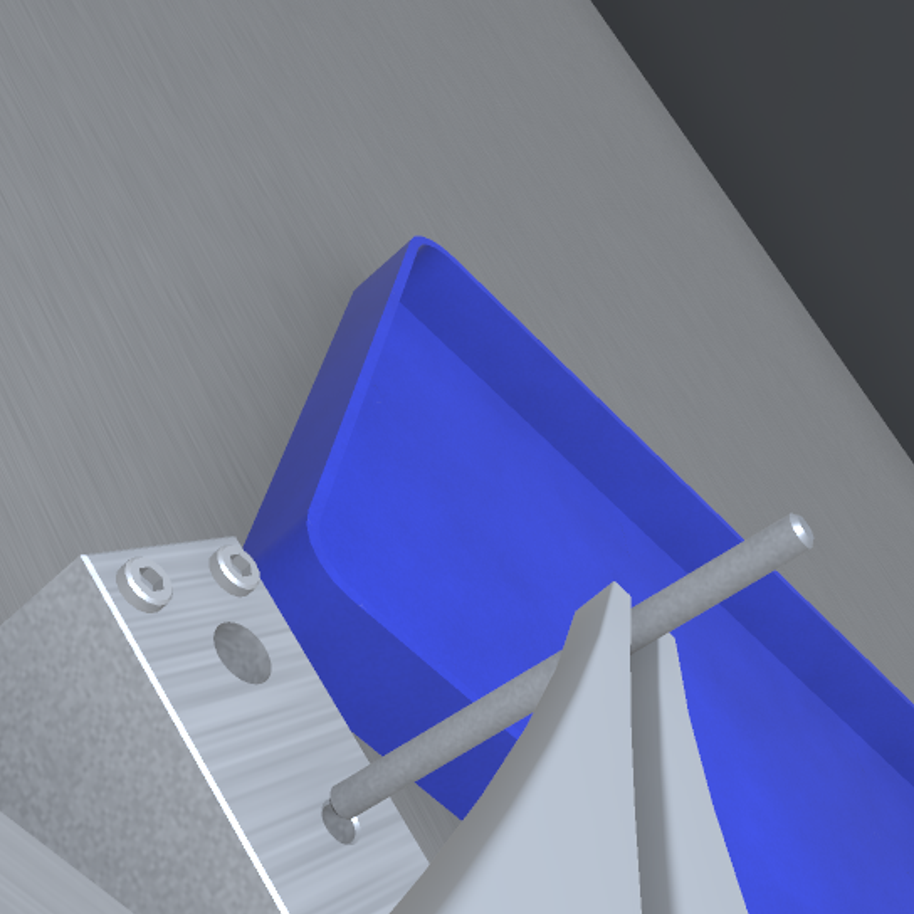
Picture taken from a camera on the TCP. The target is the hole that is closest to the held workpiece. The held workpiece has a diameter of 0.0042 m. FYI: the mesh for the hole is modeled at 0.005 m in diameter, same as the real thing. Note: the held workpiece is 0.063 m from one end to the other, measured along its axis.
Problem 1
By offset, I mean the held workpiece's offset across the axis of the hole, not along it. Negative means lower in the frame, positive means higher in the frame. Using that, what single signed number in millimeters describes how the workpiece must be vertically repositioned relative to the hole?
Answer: -1.7 mm
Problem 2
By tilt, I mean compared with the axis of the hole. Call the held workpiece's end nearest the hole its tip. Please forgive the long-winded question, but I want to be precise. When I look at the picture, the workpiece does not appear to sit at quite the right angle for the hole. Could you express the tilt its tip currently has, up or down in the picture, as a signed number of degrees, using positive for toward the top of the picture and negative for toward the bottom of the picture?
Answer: +6.0°
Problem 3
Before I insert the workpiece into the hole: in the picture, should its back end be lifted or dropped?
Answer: Lifted
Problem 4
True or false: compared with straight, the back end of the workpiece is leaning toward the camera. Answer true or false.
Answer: false
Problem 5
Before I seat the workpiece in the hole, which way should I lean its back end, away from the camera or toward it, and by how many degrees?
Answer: Toward the camera, by 2.1 degrees.
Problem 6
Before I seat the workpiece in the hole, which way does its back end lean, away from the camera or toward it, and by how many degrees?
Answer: Away from the camera, by 2.1 degrees.
